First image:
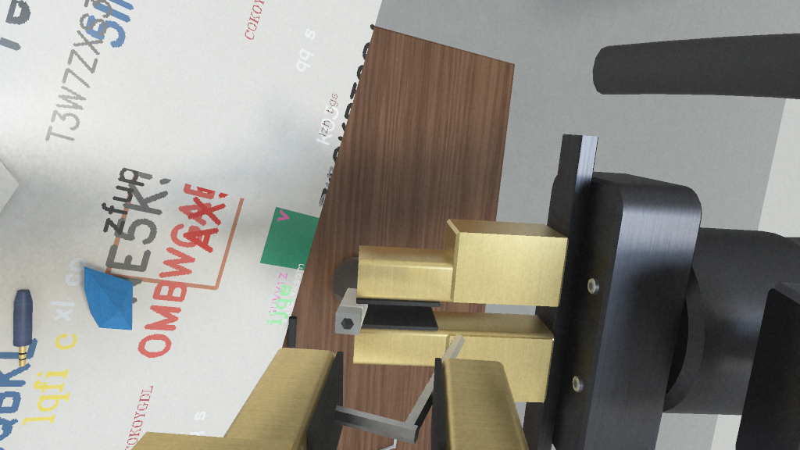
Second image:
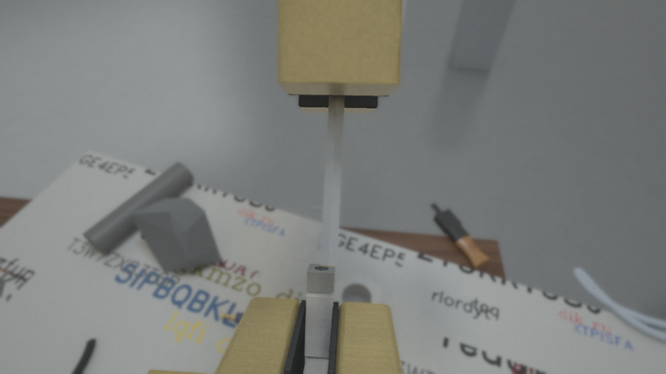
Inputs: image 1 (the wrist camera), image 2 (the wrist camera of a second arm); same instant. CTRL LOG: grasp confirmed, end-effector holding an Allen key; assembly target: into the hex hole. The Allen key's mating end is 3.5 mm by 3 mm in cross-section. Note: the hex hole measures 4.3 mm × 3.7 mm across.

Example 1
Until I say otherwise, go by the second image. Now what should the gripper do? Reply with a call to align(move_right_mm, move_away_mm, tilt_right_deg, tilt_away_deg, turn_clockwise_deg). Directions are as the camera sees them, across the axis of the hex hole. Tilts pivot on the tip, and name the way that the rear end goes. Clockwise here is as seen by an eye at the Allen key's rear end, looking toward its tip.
align(-1.5, 34.3, -1, -16, 2)
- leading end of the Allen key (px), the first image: (459, 339)
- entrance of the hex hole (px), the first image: (347, 323)
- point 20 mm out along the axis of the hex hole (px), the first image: (335, 353)
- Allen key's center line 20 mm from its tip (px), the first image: (441, 371)
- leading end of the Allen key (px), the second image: (328, 266)
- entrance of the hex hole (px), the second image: (321, 268)
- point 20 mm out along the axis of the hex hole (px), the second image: (324, 194)
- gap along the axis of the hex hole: 11.0 mm
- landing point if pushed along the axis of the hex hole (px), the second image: (326, 325)
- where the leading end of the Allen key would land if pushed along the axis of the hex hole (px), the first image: (456, 323)
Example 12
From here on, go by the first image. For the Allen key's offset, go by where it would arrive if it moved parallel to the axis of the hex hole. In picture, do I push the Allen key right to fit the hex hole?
No
